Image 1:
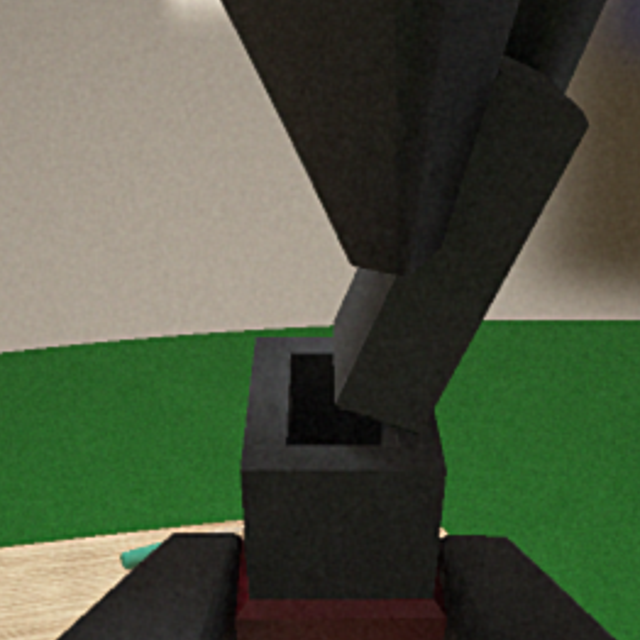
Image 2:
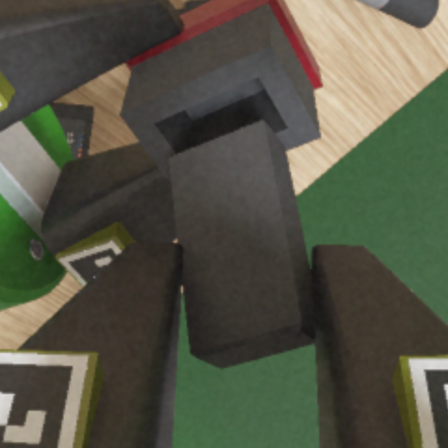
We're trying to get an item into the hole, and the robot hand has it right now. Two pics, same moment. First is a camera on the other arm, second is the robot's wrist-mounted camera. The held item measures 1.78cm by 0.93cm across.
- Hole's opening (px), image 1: (340, 395)
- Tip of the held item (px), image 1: (371, 379)
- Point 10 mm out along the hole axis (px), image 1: (341, 312)
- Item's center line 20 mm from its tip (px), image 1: (451, 218)
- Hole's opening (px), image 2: (221, 125)
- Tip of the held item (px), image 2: (226, 148)
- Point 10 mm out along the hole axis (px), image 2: (219, 160)
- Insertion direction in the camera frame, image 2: [0.02, -0.73, 0.69]
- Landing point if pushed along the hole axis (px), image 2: (227, 140)
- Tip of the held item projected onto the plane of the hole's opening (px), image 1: (370, 397)

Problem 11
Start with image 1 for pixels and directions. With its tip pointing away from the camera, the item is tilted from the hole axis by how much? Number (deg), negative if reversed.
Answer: 0.4

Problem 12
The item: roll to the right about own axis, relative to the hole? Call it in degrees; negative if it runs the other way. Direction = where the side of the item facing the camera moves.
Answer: -0.2

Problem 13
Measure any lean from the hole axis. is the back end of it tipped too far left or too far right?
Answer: right

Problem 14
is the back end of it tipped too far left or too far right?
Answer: right

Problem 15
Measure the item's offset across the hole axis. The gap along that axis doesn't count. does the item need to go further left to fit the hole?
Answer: yes

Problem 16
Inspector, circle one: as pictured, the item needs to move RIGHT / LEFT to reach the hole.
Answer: Left

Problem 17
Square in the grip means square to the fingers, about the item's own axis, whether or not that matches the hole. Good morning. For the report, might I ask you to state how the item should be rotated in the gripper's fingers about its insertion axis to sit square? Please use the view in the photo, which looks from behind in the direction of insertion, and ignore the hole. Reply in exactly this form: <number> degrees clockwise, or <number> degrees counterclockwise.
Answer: 25.9 degrees clockwise

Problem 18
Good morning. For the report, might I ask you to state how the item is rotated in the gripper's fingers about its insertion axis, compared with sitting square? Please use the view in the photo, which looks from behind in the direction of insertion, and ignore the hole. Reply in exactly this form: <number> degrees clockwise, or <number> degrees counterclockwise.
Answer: 25.9 degrees counterclockwise
